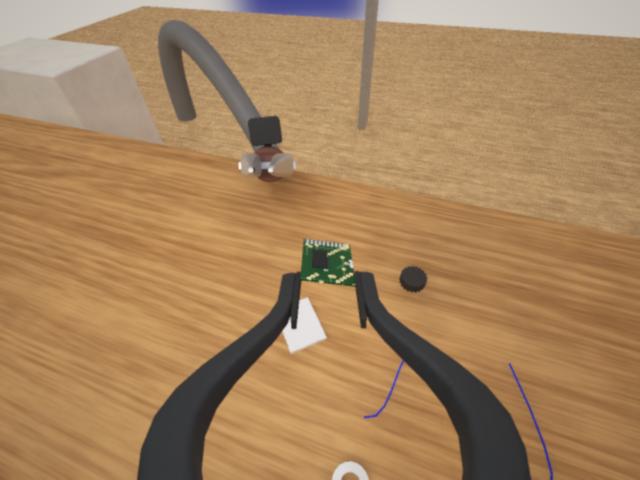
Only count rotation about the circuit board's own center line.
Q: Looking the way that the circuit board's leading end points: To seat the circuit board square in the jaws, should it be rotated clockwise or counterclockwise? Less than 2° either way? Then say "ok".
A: counterclockwise
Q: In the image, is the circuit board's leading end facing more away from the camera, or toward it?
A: away
